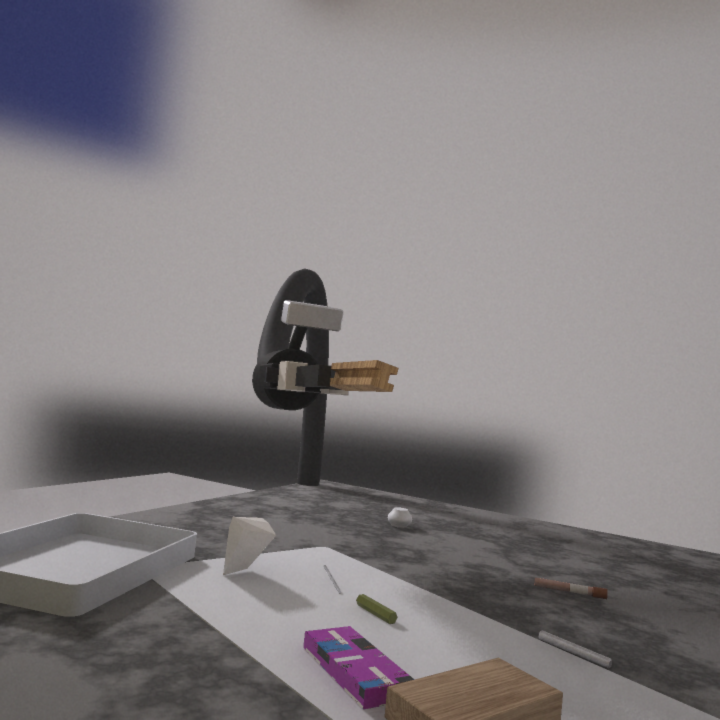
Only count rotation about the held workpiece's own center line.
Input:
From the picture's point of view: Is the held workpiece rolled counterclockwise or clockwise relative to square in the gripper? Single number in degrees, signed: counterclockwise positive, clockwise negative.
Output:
-12
